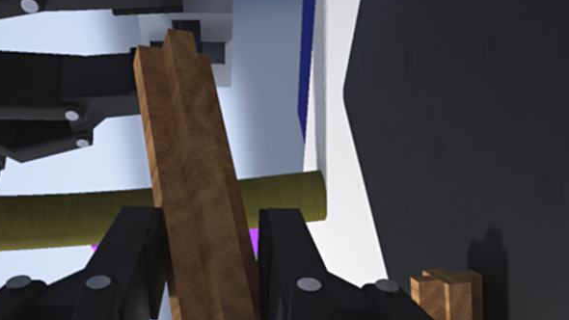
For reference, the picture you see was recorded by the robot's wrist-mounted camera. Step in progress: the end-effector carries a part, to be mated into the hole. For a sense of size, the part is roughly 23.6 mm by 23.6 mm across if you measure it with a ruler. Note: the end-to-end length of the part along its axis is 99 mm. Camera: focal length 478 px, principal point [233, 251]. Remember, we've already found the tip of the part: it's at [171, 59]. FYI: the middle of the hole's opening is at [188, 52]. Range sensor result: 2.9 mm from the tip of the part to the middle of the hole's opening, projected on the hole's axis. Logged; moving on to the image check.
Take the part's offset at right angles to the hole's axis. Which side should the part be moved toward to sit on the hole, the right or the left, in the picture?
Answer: right
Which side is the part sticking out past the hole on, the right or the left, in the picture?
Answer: left
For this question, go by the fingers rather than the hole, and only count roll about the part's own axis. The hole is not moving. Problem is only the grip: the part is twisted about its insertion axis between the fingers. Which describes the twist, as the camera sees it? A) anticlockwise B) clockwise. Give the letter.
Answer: B
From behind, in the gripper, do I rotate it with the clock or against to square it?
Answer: against
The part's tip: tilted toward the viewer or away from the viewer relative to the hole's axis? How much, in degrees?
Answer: 4° toward
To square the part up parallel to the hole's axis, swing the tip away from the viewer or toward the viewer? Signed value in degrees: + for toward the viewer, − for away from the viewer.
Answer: -4
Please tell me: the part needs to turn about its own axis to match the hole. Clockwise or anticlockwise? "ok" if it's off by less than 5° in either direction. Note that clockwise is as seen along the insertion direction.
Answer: Anticlockwise
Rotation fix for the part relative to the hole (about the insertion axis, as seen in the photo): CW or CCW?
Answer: CCW
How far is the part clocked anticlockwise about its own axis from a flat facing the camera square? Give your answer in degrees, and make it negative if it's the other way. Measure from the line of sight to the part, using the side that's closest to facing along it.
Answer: -22
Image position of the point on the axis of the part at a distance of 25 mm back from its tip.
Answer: [183, 120]
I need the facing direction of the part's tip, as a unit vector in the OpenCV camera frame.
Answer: [-0.19, -0.91, 0.37]
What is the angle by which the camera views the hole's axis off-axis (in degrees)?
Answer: 39
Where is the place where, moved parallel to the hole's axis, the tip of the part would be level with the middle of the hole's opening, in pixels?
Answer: [171, 53]
